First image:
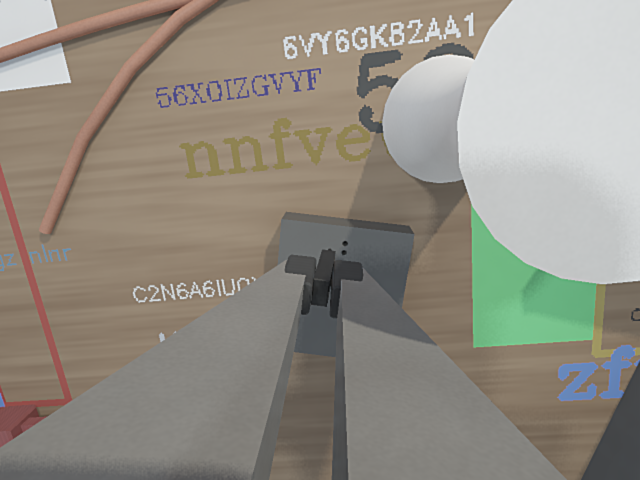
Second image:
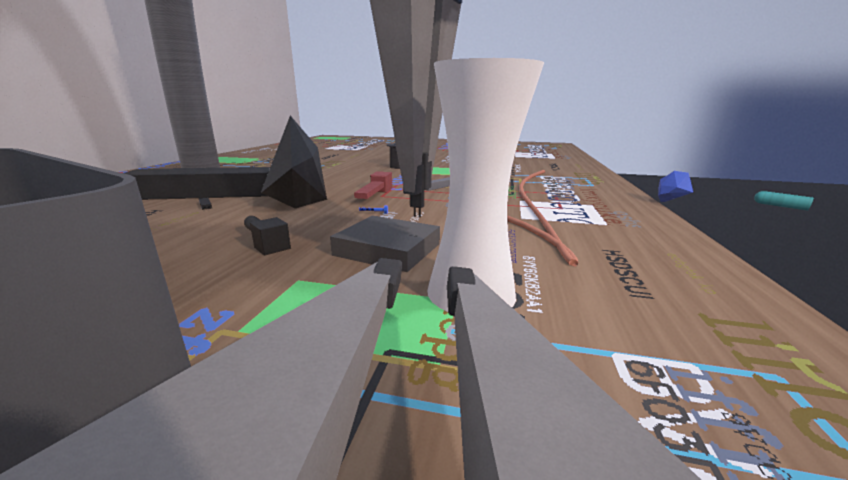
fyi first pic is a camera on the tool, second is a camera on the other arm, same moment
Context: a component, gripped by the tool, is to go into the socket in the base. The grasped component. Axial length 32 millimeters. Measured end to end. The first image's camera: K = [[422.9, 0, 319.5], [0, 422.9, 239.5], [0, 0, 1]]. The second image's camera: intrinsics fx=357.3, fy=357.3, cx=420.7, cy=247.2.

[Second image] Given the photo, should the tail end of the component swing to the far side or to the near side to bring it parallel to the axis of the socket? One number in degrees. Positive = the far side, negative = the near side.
-3

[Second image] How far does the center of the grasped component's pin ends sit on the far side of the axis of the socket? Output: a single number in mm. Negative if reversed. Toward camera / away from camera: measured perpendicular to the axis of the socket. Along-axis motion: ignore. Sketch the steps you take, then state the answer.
The second image: tip at x=417, y=217, socket at x=413, y=235
The first image: tip at x=329, y=254, socket at x=344, y=248
Let g be the gap along the axis, d the offset away from the second image's camera, and s the offset to the right in the second image
s ≈ 2.5 mm
In the second image it looks 11.5 mm out along the axis: 0.94 g + 0.35 d = 11.5
In the first image it looks -5.2 mm across the axis (right is positive): -0.94 d - 0.33 s = -5.2
Solving: g = 10.5 mm, d = 4.7 mm
So: +4.7

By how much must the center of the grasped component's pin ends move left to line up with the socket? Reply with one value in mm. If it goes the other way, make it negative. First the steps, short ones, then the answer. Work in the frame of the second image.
Tip at x=417, y=217, socket at x=413, y=235
Gap along the axis ≈ 10.5 mm
Pushed straight in, it lands at x=417, y=232
Its miss has a component of 3.9 px right
Scale that way ≈ 1.59 px/mm
Offset = 3.9 / 1.59 = 2.5 mm
So: +2.5
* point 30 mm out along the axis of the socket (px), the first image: x=344, y=277
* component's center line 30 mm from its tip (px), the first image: x=320, y=290
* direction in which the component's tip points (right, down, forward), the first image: [0.10, -0.29, 0.95]
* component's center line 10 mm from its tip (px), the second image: x=417, y=201
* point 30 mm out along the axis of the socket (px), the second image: x=413, y=187
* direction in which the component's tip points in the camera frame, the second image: [0.00, 0.94, 0.34]
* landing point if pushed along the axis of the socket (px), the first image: x=330, y=246

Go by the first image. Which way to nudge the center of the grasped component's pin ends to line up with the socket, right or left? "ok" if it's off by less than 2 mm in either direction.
right
